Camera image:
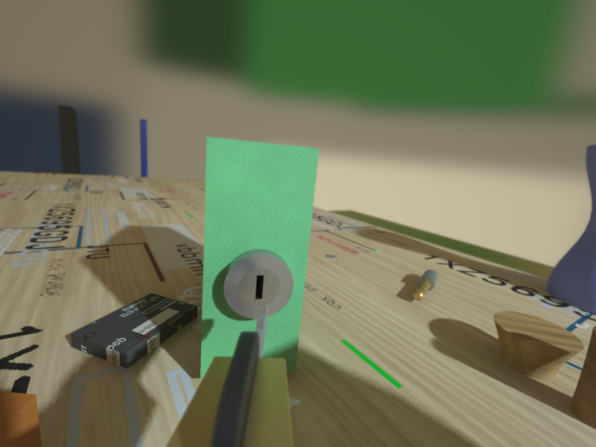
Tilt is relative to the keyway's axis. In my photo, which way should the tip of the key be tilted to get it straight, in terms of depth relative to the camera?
Toward the camera
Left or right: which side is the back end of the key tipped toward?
Left
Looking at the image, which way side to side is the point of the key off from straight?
Right
